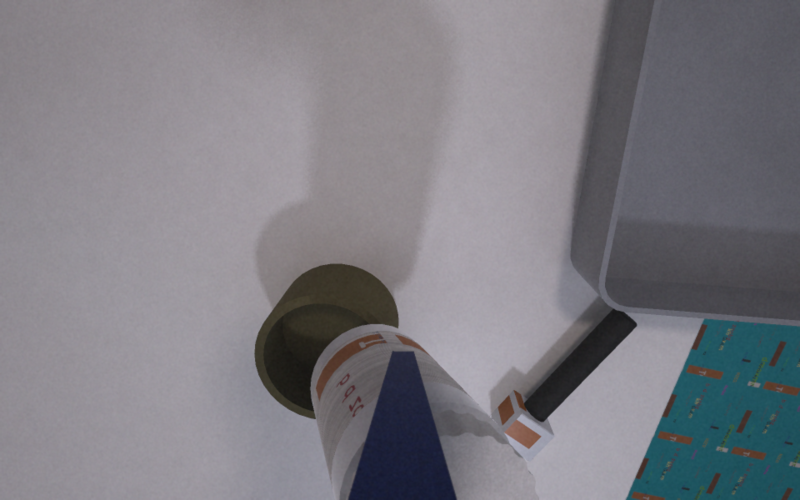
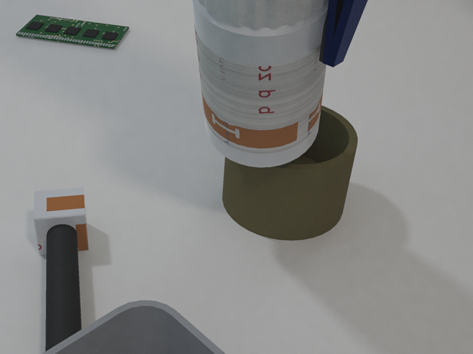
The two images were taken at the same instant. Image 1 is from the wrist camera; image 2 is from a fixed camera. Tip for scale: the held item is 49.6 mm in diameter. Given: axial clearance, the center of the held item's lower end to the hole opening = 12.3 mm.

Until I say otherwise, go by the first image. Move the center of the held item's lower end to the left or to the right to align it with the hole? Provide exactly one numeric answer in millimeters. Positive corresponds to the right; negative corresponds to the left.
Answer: -21

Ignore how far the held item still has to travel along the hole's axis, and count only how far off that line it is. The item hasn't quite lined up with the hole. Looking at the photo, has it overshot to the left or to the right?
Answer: It has overshot to the right.

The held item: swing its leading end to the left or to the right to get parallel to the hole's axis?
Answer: Right

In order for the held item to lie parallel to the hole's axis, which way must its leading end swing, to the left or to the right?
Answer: Right

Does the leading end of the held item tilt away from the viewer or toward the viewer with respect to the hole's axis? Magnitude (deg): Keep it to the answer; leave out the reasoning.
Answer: 13.6° away
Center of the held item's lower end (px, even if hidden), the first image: (370, 381)
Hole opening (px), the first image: (324, 360)
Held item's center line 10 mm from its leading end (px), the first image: (376, 390)
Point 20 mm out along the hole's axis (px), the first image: (314, 385)
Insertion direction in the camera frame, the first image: [0.04, -0.29, 0.96]
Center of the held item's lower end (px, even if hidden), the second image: (262, 123)
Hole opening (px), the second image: (292, 131)
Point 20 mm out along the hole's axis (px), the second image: (297, 94)
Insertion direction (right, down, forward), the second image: [-0.07, 0.80, 0.60]
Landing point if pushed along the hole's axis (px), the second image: (259, 146)
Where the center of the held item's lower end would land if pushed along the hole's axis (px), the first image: (373, 365)
